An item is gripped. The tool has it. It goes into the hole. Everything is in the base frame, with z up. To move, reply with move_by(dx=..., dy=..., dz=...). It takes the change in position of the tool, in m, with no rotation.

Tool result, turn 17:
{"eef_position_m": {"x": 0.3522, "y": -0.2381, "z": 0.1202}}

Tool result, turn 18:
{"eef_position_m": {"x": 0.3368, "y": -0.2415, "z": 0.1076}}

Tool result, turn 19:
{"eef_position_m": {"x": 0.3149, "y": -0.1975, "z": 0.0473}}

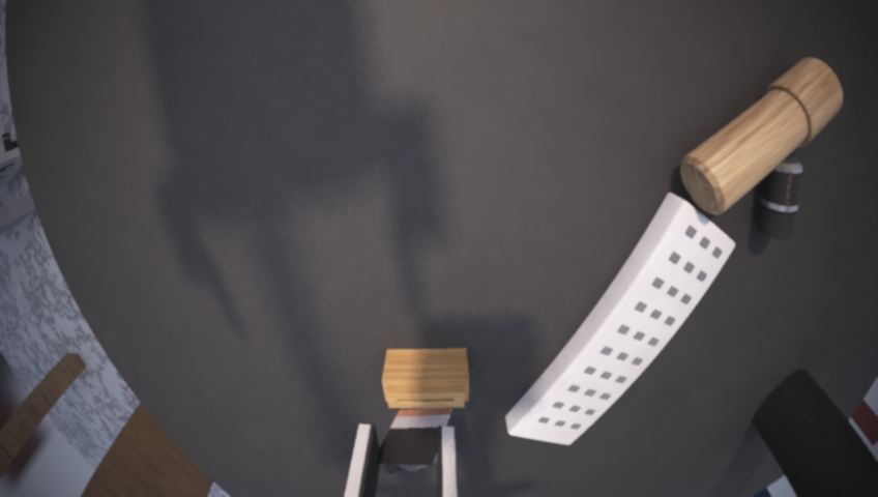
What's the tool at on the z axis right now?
0.0473

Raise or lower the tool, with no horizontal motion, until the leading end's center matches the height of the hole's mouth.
move_by(dx=0.0000, dy=0.0000, dz=-0.0065)

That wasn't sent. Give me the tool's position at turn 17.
{"x": 0.3522, "y": -0.2381, "z": 0.1202}

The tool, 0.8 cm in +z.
move_by(dx=0.0000, dy=0.0000, dz=0.0080)
